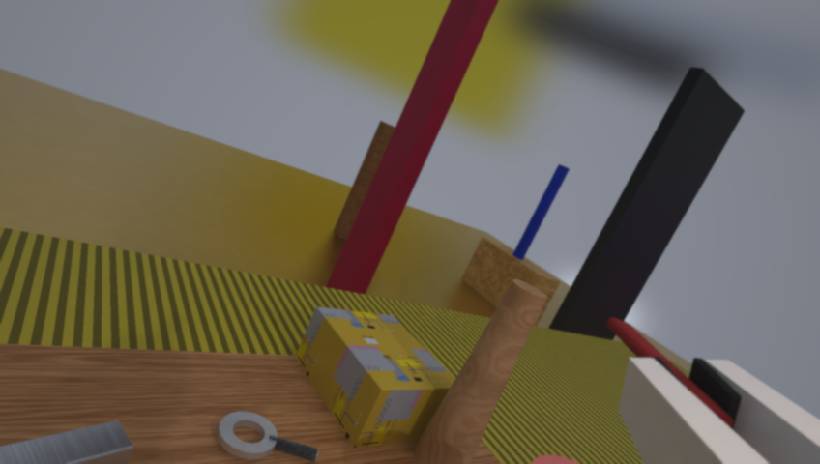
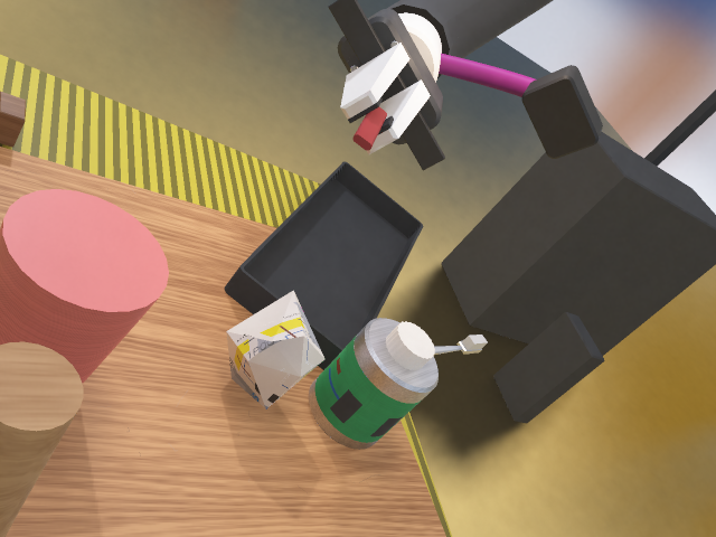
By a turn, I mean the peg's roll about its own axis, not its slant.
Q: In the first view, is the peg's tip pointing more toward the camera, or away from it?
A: away
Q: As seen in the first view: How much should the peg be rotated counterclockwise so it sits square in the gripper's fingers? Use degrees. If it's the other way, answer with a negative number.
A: 23
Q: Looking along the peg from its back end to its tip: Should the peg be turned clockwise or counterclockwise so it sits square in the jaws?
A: counterclockwise
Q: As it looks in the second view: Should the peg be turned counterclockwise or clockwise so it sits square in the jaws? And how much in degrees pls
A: clockwise, 23°
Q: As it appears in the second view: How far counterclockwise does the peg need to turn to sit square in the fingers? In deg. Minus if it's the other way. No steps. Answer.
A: -23
